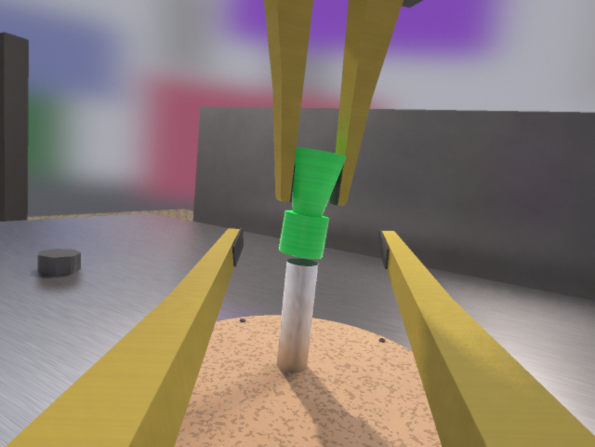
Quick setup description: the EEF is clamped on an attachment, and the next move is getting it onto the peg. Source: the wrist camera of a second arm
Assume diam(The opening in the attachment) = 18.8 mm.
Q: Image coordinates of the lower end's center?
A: (300, 253)

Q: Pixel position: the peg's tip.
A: (302, 262)

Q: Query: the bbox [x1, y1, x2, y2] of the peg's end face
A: [286, 258, 318, 266]

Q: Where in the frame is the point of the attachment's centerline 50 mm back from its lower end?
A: (316, 164)

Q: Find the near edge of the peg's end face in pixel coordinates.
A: (302, 265)

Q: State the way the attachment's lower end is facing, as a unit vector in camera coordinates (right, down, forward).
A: [-0.17, 0.98, 0.10]

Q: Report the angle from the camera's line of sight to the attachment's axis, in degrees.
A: 80°

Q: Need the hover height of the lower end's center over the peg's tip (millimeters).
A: 4 mm

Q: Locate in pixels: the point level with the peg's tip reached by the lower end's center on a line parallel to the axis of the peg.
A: (299, 259)

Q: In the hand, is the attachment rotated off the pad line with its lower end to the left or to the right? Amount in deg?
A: left, 4°

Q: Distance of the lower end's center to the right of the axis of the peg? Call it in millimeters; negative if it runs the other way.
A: -2

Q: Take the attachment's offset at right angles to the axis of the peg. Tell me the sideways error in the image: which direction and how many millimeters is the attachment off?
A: Left, 2 mm

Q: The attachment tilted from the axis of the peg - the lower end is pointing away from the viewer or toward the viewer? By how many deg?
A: toward, 2°

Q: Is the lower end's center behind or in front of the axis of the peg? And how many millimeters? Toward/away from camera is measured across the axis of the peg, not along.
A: Unclear from this view: somewhere between 3 mm behind and 13 mm behind. I'd look again from closer, or from another side.

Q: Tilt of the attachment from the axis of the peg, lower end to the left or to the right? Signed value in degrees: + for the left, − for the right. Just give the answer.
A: 4

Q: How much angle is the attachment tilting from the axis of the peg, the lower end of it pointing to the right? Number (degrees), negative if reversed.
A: -4
